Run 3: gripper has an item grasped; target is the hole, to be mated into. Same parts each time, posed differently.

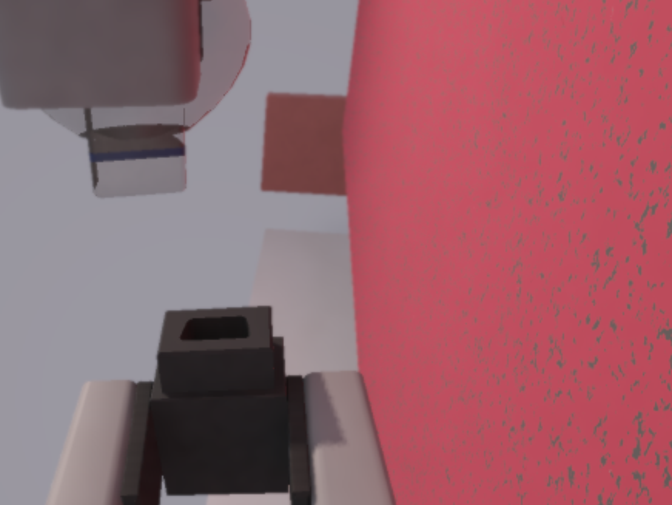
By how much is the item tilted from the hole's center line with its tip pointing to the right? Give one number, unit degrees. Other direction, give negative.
-4
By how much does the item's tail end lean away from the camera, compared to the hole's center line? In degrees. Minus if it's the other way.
3
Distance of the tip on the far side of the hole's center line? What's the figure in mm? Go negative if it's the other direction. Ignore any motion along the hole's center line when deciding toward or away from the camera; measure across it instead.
-12
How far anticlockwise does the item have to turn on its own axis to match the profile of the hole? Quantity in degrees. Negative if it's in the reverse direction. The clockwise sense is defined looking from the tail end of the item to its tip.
-12

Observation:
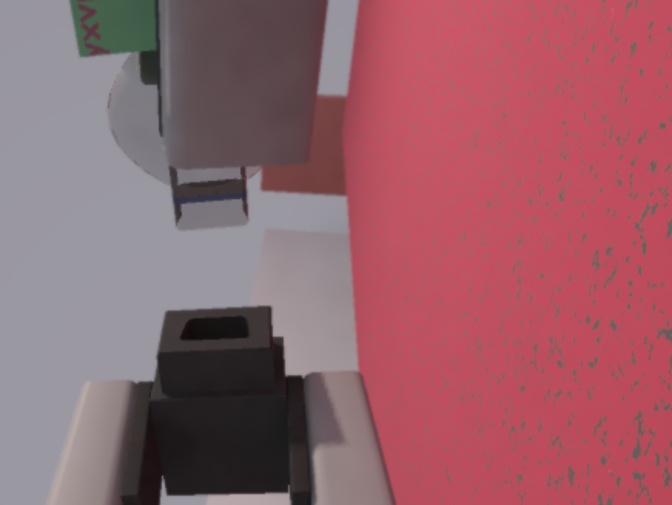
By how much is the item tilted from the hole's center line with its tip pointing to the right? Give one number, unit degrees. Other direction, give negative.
0
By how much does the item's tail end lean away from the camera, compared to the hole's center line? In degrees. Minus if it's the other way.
2
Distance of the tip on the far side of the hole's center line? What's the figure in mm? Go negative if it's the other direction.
3
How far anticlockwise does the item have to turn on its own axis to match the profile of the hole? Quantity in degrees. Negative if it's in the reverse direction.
-3

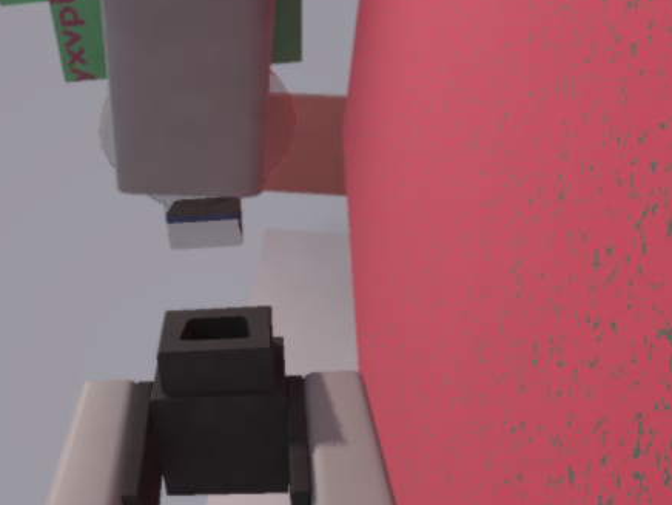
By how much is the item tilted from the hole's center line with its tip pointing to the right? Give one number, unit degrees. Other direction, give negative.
0
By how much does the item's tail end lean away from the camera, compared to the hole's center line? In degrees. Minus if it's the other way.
0
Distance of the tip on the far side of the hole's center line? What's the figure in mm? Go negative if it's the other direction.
0
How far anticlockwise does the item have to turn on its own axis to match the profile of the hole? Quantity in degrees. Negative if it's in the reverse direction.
0
